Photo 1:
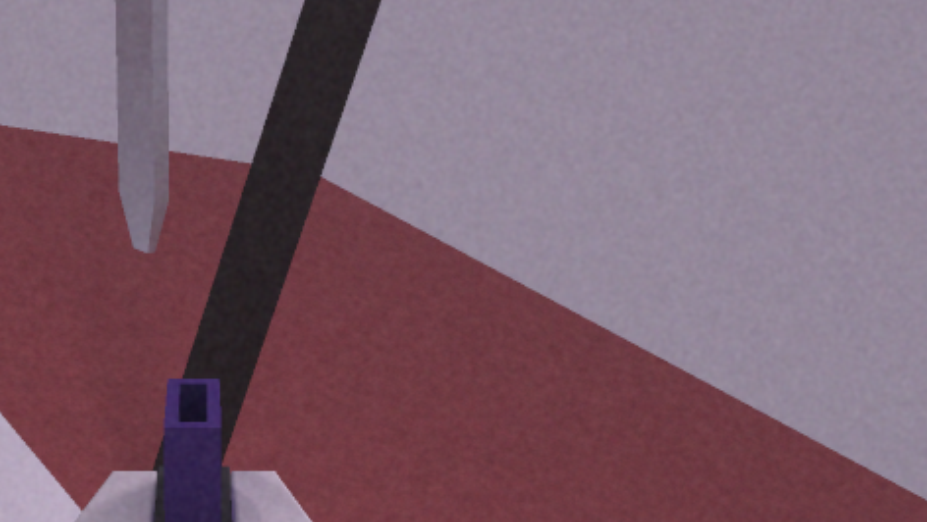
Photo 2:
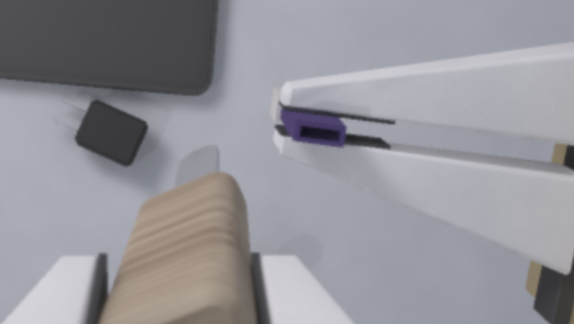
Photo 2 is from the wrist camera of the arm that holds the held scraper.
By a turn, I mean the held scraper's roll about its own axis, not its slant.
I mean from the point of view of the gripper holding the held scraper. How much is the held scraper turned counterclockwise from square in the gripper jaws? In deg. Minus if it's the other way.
+23.5
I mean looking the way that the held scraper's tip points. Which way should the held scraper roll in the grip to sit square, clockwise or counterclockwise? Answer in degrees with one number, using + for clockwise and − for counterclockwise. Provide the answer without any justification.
+23.5
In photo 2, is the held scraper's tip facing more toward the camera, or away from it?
Away
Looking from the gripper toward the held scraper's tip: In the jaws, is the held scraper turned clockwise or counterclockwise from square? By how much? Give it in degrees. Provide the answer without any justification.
23.5° counterclockwise
